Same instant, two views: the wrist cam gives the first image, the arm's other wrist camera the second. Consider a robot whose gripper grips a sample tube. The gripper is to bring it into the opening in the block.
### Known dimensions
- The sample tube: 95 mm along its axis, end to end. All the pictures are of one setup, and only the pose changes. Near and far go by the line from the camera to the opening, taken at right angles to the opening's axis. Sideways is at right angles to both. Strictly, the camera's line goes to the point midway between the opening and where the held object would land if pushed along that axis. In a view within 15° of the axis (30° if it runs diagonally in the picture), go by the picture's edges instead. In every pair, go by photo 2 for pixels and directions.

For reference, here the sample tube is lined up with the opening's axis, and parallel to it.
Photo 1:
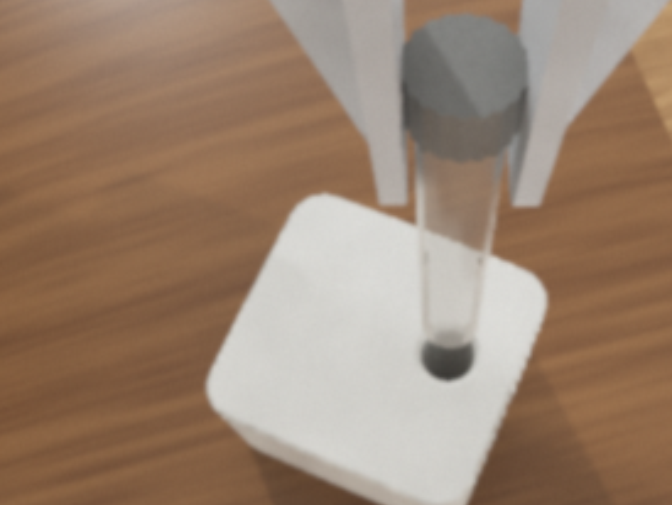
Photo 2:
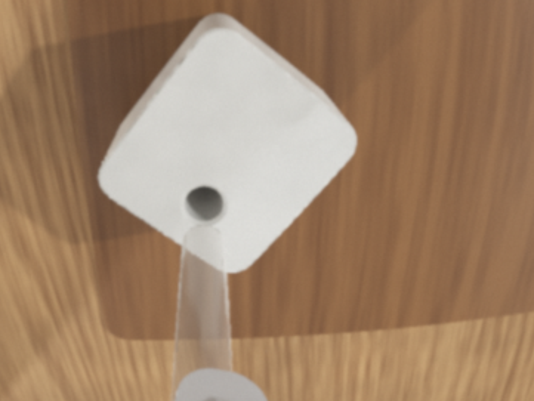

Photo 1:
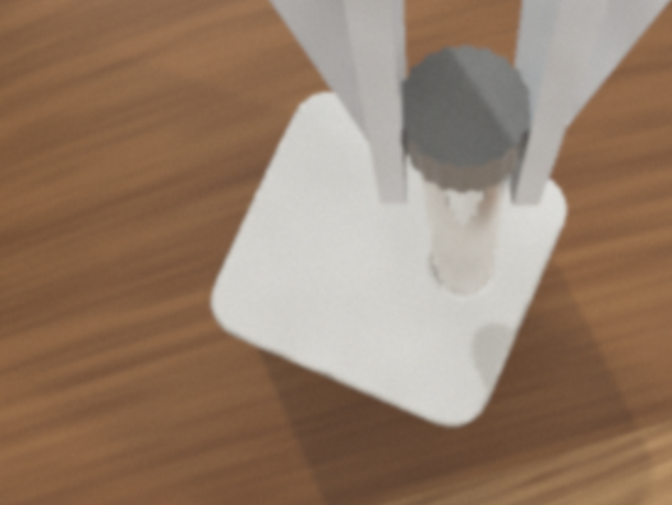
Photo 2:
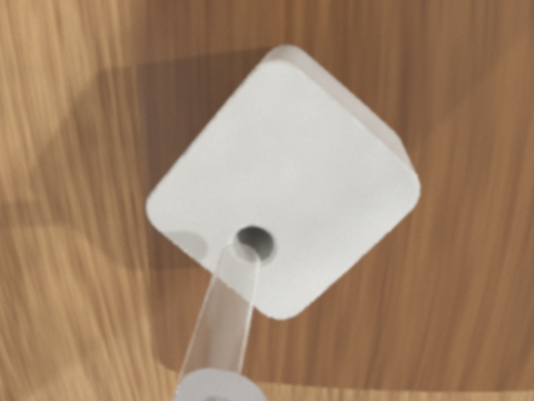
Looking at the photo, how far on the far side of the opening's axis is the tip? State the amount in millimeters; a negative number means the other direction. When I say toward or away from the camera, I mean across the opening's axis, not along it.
-0.1

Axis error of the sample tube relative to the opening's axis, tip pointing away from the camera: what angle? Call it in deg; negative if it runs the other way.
+2

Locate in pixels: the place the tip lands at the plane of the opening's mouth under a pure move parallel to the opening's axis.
(244, 243)

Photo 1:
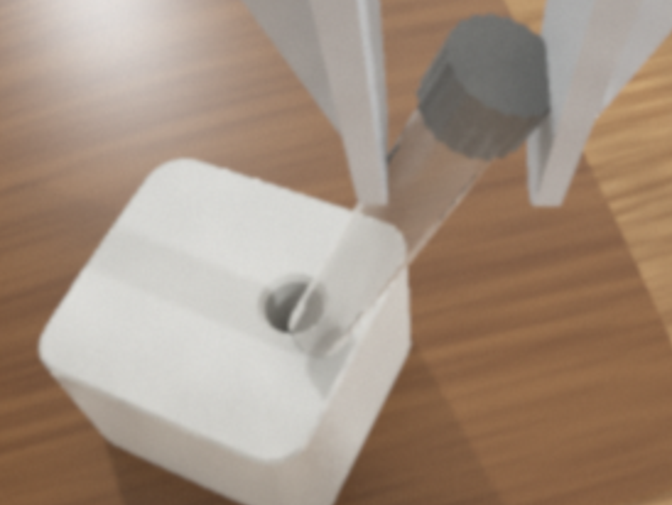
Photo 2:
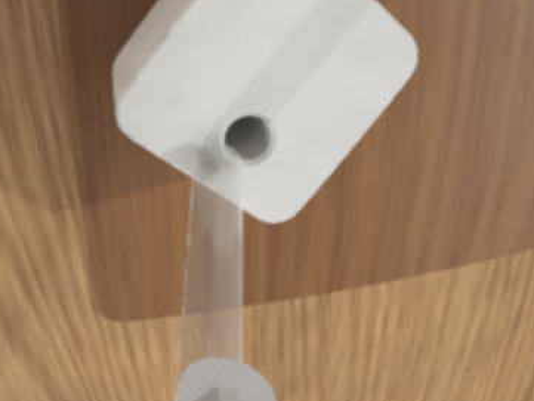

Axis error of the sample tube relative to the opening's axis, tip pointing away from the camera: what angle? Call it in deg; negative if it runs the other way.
-10

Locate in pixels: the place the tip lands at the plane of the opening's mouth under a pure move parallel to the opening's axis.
(216, 156)
